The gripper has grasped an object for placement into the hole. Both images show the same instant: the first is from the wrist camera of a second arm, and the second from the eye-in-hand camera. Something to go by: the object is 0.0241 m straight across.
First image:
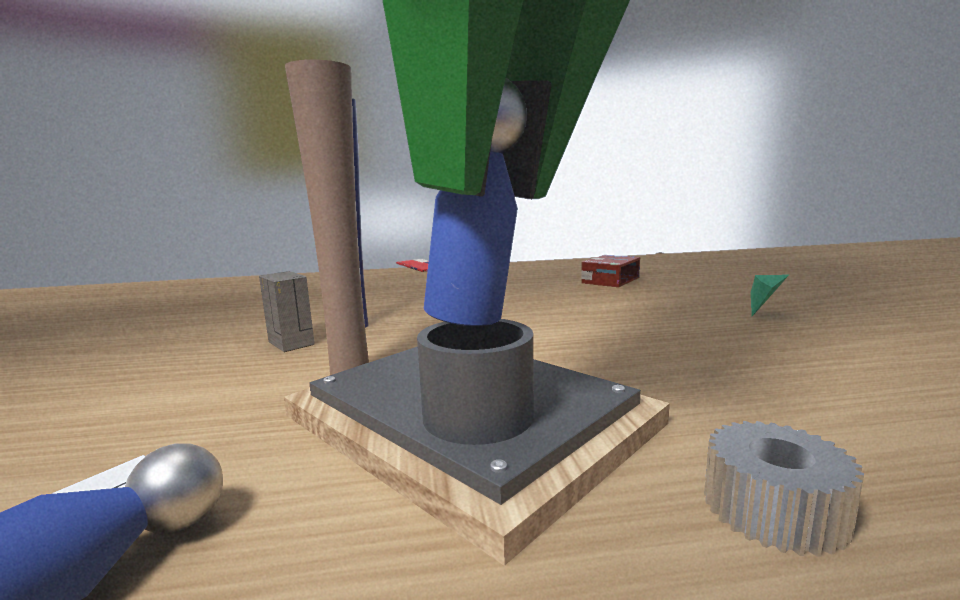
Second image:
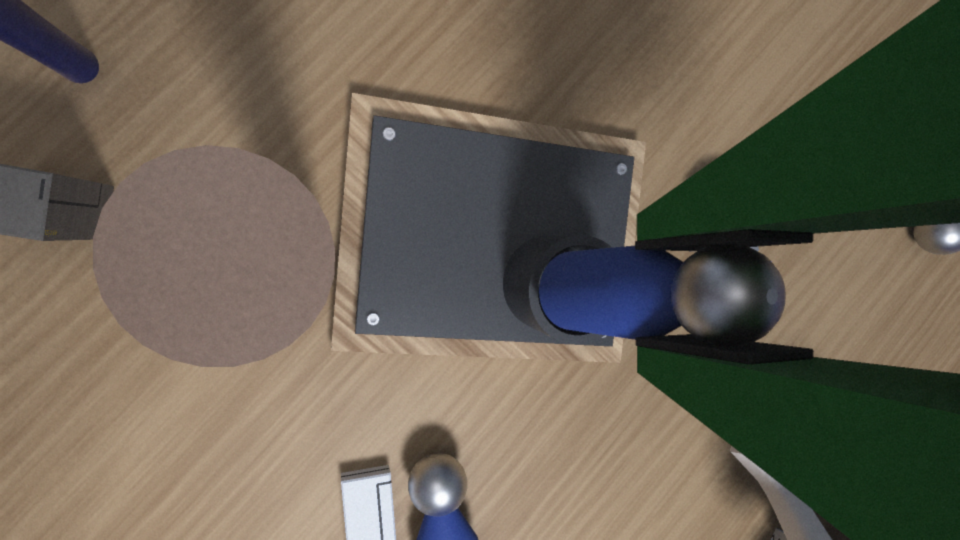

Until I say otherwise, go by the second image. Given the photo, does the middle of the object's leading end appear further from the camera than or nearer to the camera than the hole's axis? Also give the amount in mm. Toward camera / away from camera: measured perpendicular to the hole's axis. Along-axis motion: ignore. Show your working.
The second image: leading end at (572, 290), hole at (580, 290)
The first image: leading end at (462, 313), hole at (475, 333)
Let g be the gap along the axis, d the offset away from the second image's camera, and s the offset downward in the second image
s ≈ 0.7 mm
In the second image it looks -2.3 mm out along the axis: 0.44 g + 0.9 d = -2.3
In the first image it looks 6.4 mm out along the axis: 0.95 g - 0.25 d - 0.18 s = 6.4
Solving: g = 5.5 mm, d = -5.2 mm
Answer: Nearer, 5.2 mm

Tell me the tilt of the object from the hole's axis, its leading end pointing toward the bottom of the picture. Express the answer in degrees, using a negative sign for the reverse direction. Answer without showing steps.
7

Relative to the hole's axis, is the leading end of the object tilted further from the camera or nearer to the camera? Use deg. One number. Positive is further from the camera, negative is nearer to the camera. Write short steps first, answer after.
If it were straight, the object would be seen about 26° from end-on
It's seen about 33° from end-on
Its tail end leans 33 - 26 = 7° further from the camera, so its leading end points nearer to the camera
Answer: -7
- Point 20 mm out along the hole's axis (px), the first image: (472, 268)
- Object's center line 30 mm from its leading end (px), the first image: (475, 215)
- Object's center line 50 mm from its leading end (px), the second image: (697, 294)
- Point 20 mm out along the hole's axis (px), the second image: (611, 297)
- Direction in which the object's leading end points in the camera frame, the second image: [-0.39, 0.00, 0.92]
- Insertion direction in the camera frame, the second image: [-0.26, -0.09, 0.96]
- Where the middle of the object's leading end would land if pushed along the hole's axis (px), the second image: (565, 288)
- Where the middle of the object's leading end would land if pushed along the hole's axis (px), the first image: (463, 330)

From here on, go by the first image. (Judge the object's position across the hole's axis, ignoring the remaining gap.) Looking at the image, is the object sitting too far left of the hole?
Yes

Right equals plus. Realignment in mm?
3.6 mm

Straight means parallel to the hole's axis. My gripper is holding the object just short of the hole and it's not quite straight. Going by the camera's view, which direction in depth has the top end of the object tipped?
Toward the camera

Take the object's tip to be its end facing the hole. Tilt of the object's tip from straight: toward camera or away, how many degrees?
Away, 2°
